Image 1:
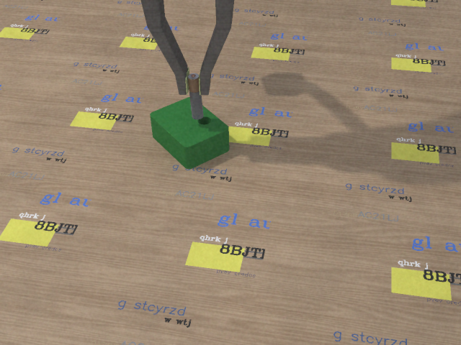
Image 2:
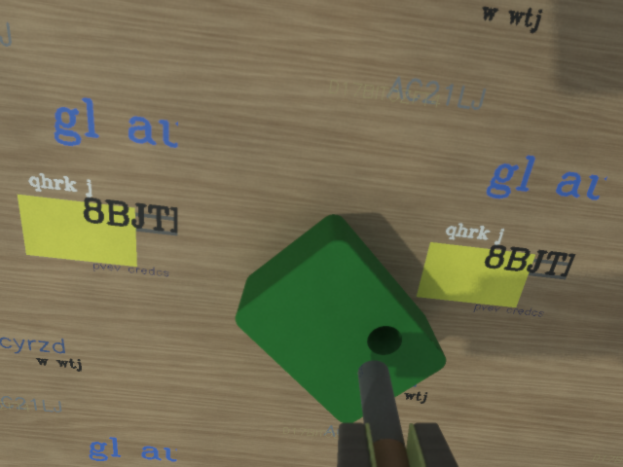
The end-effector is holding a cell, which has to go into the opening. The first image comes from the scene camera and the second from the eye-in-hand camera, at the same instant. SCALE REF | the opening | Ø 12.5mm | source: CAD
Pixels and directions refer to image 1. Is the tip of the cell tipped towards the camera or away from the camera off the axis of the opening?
Away
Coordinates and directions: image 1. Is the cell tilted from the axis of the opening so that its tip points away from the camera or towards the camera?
Away
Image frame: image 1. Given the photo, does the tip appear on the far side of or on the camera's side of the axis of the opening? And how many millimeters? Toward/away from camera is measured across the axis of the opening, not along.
5 mm to the camera's side
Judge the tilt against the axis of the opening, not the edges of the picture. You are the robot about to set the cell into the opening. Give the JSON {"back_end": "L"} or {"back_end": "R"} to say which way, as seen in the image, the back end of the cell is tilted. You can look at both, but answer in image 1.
{"back_end": "L"}
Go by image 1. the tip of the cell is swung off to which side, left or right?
right
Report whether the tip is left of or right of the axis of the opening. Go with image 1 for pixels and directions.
Left
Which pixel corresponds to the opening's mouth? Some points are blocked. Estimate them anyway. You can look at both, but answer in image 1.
(204,120)
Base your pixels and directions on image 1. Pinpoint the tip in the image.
(197,116)
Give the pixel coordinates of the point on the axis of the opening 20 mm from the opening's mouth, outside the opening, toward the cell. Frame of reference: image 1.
(203,102)
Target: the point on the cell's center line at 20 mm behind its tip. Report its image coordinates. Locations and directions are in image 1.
(195,98)
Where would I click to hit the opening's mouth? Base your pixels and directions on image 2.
(384,340)
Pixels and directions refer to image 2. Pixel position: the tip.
(373,371)
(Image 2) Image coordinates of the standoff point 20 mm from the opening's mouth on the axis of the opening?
(396,380)
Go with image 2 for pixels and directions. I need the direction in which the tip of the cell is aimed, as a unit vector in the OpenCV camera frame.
[0.02, -0.40, 0.92]
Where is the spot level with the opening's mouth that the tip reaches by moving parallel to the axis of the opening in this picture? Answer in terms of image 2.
(369,354)
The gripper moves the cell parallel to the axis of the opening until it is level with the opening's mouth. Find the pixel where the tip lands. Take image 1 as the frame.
(198,124)
